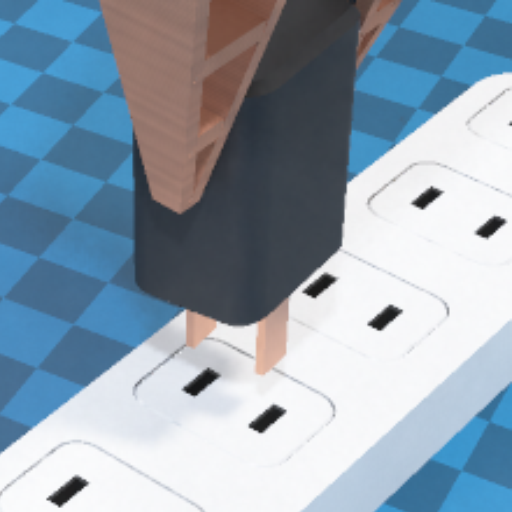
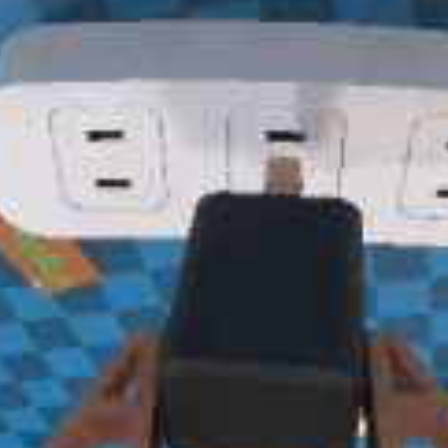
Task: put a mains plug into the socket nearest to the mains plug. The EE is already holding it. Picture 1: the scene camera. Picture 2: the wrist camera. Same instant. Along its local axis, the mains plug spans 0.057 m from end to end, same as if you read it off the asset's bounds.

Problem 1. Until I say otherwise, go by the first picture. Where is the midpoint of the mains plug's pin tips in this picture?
(235, 351)

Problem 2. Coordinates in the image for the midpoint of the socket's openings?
(234, 400)

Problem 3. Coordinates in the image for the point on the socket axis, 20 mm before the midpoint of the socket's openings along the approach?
(256, 302)

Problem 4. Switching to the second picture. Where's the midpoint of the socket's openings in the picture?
(285, 162)

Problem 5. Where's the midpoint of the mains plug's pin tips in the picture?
(284, 187)

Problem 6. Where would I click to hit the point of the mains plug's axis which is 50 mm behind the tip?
(261, 390)

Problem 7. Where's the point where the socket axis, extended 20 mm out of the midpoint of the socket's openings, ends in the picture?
(284, 234)

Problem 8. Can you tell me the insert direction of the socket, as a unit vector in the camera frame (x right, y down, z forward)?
[0.03, -0.82, 0.57]

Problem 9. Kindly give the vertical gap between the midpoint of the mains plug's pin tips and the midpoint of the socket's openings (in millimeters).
9.2 mm

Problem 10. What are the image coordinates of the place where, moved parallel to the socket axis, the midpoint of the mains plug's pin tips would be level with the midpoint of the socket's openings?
(285, 156)

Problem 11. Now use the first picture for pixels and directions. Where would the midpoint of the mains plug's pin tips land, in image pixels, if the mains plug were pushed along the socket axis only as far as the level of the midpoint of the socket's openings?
(225, 396)

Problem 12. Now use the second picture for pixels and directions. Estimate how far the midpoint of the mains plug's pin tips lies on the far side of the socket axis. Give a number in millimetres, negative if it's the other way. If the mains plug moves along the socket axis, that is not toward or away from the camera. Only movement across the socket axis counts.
-1.6

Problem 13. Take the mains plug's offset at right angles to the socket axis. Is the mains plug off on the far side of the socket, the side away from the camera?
No

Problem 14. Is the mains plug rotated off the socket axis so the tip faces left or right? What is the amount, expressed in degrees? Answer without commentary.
right, 4 degrees

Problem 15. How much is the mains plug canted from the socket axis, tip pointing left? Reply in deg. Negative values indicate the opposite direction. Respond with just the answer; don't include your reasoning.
-4

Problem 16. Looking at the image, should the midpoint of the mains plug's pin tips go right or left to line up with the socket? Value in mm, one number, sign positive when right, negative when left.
0.1

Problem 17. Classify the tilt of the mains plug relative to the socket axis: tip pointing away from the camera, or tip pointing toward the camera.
away

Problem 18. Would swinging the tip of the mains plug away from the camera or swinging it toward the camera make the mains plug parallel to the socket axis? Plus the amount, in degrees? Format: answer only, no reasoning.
toward, 7 degrees

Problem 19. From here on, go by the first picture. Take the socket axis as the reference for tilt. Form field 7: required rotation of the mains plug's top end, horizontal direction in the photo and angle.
Right, 8°

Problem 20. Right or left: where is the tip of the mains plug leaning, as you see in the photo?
right
